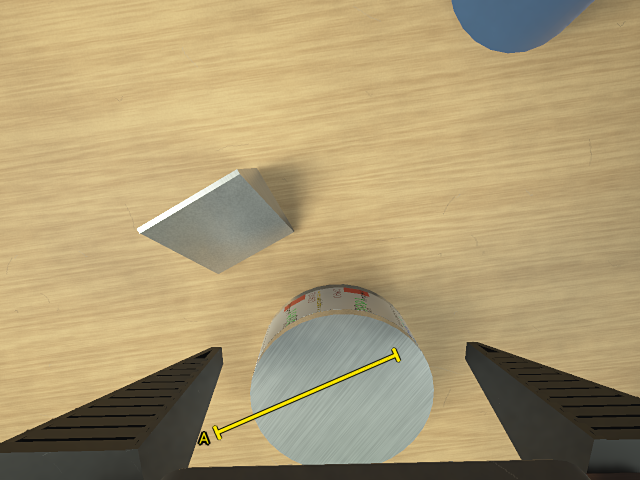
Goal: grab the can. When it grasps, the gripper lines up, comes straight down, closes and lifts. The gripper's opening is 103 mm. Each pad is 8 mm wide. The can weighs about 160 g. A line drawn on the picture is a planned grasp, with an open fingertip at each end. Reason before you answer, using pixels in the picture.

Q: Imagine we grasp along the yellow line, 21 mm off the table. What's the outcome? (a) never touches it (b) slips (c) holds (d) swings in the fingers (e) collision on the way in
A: Open fingertips: (217, 432) and (396, 354)
Way in: a finger hits the can at (400, 365).
Answer: e
